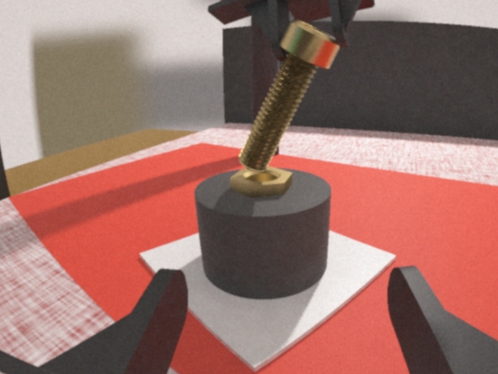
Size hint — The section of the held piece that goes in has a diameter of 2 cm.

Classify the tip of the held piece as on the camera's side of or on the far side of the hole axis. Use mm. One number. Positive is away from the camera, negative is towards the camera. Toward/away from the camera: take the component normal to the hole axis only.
3

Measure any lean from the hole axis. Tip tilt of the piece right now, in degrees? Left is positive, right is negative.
+24°

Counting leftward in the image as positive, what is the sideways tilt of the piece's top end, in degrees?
-24°

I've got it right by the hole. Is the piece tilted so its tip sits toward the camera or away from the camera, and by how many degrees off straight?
Tip away from the camera, 16°

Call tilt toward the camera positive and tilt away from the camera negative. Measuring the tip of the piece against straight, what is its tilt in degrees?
-16°

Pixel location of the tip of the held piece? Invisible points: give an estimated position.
(252, 163)

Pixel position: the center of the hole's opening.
(261, 175)

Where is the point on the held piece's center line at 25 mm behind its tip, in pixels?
(267, 131)

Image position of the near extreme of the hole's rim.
(262, 180)

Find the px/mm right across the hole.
1.6

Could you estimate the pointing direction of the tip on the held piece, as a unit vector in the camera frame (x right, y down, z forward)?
[-0.41, 0.81, 0.43]

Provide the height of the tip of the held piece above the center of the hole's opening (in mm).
7

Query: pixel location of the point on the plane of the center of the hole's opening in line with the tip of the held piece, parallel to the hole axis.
(252, 174)
